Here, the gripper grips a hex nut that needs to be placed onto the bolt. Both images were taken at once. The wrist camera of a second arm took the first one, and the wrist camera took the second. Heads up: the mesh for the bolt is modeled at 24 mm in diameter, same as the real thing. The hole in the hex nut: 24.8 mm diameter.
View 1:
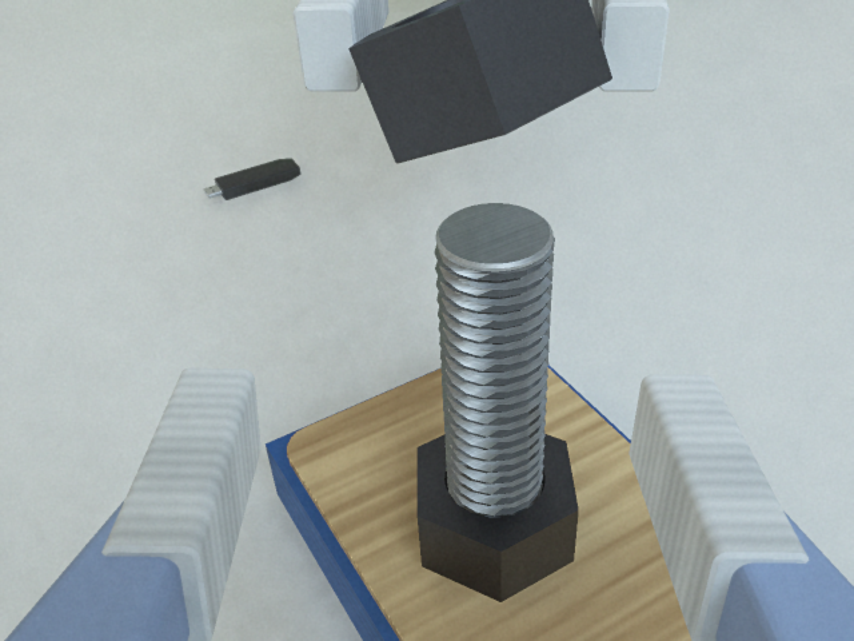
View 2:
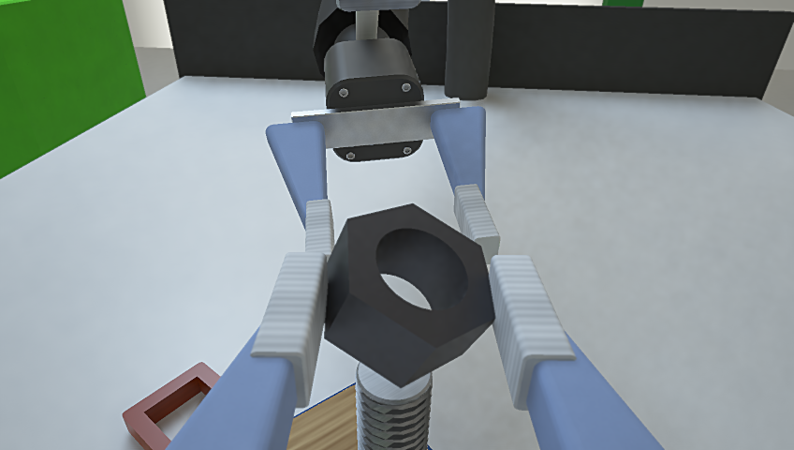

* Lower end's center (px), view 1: (499, 112)
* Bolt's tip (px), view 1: (494, 231)
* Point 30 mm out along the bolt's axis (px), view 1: (494, 86)
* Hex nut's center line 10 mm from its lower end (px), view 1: (479, 58)
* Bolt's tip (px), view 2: (394, 370)
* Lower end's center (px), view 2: (392, 311)
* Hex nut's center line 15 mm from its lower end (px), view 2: (414, 279)
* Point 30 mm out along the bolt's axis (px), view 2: (396, 292)
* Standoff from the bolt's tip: 24.5 mm
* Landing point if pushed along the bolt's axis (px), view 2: (391, 373)
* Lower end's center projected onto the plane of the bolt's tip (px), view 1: (498, 228)
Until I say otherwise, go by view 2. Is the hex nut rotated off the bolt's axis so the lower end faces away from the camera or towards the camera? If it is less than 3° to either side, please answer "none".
Away
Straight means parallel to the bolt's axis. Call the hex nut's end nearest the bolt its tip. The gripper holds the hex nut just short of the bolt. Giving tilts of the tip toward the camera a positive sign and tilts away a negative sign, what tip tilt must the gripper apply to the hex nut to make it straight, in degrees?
+14°
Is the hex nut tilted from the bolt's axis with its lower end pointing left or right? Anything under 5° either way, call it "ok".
Left
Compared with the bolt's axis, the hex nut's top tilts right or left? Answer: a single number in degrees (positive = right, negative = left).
+21
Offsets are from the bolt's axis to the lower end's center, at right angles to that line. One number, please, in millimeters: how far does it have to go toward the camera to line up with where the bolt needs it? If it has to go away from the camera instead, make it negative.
-1.4 mm
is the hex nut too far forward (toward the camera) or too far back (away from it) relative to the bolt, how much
too far forward, 1.4 mm
